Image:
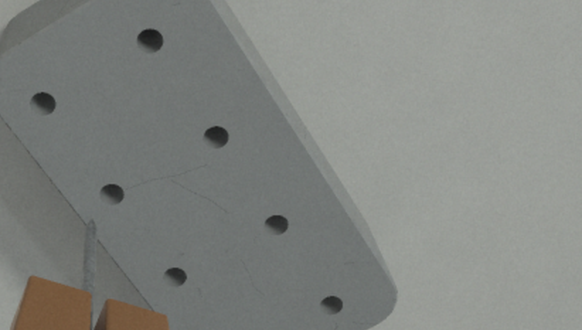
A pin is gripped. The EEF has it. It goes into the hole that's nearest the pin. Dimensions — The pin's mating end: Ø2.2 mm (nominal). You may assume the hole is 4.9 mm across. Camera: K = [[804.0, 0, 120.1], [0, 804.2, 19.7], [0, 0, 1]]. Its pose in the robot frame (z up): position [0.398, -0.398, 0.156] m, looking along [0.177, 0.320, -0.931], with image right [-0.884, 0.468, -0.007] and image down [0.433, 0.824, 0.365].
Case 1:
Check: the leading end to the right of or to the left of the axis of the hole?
left
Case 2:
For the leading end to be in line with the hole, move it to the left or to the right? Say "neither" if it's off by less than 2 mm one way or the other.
right
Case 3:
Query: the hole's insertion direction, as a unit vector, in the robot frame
[0.00, 0.00, -1.00]
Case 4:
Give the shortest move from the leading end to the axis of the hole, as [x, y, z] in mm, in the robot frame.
[-3.2, 1.6, 0.0]
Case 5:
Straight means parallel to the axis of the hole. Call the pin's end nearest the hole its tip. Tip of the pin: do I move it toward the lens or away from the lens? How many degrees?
Toward the lens, 3°
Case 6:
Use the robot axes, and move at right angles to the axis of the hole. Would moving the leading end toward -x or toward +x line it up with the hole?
-x
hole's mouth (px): (111, 194)
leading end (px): (91, 219)
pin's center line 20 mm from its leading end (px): (87, 285)
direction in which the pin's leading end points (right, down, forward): [0.00, -0.31, 0.95]
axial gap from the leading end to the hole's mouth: 8.0 mm
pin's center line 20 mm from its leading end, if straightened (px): (87, 291)
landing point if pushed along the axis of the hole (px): (93, 194)
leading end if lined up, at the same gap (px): (111, 218)
